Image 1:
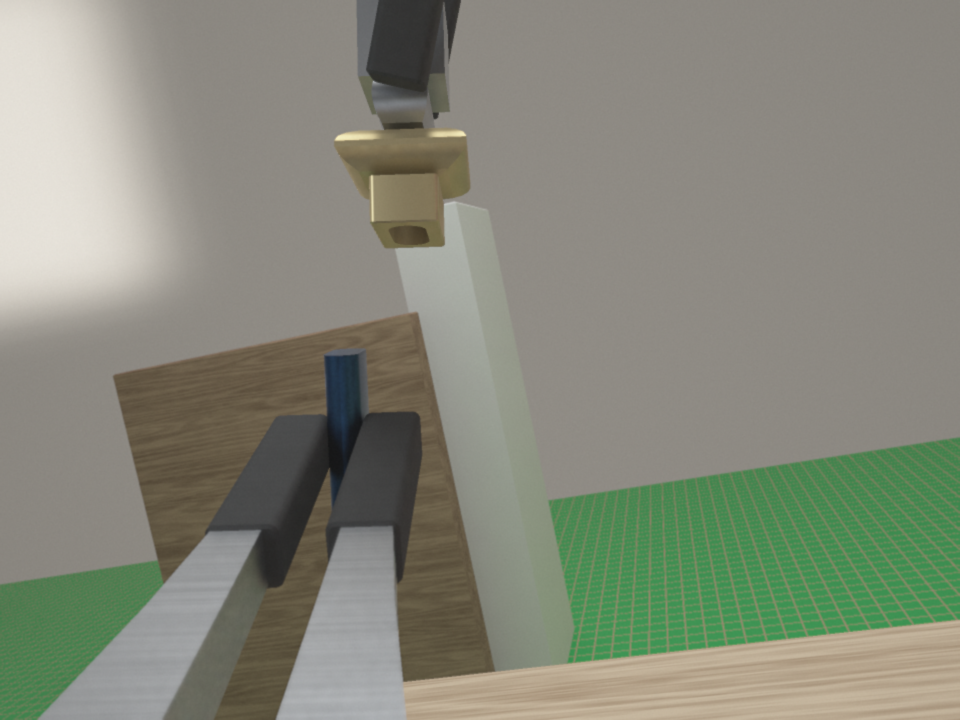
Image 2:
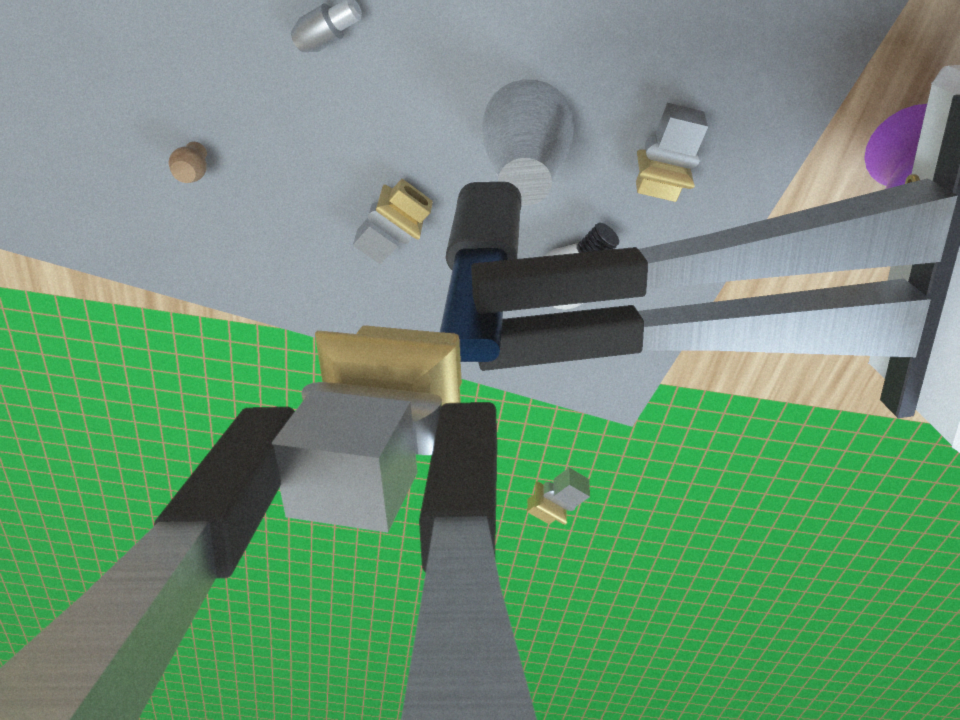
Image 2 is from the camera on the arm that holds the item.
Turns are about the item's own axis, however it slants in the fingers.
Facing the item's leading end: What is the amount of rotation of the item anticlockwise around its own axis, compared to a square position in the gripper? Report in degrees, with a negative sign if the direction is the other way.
0
